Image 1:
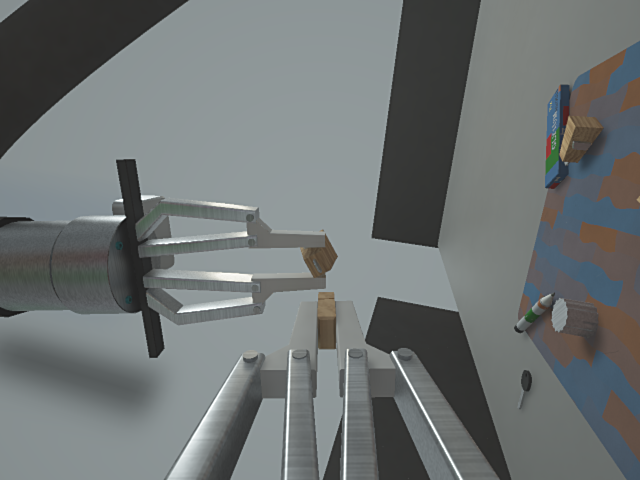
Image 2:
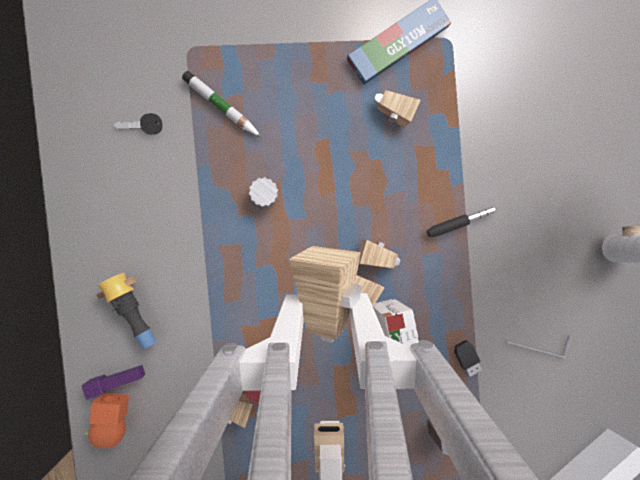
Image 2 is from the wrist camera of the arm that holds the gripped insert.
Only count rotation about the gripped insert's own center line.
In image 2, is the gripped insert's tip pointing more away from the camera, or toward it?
away
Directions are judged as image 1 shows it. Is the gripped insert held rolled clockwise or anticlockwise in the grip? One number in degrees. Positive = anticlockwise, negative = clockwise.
26.9
